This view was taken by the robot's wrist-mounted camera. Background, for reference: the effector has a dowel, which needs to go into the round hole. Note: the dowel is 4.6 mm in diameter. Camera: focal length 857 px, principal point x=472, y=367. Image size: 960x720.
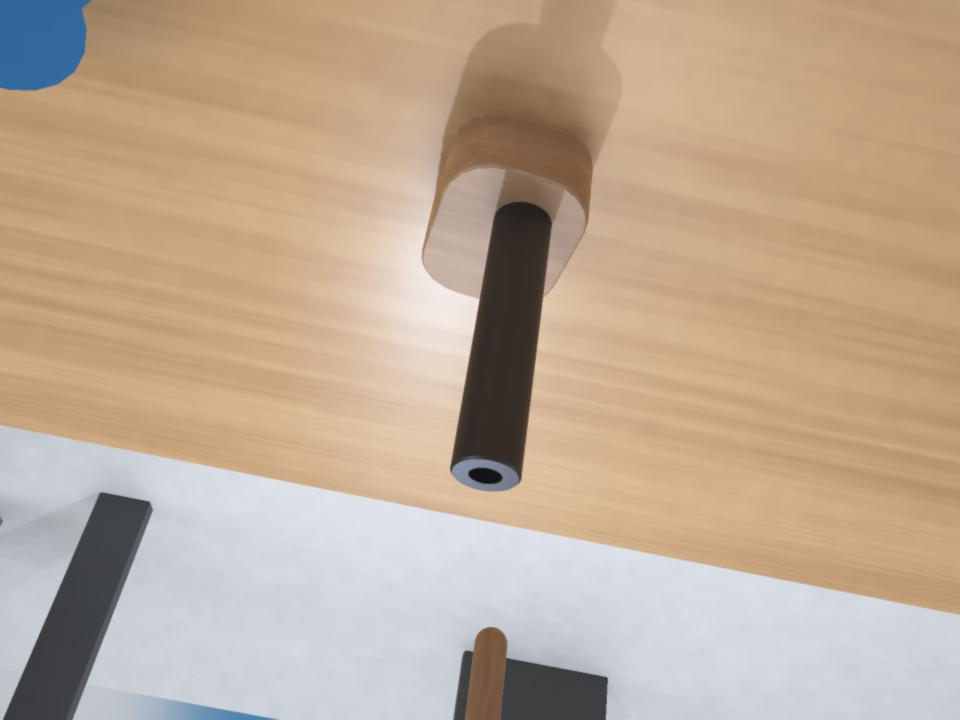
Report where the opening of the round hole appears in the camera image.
x=485, y=476
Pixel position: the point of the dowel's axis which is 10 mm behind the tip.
x=484, y=701
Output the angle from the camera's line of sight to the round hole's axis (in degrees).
63
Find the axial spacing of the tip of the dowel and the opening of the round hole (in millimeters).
24.8
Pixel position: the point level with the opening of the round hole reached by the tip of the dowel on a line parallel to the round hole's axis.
x=512, y=471
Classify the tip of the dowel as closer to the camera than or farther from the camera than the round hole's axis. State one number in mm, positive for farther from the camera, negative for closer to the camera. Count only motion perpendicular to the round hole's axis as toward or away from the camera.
-3.0
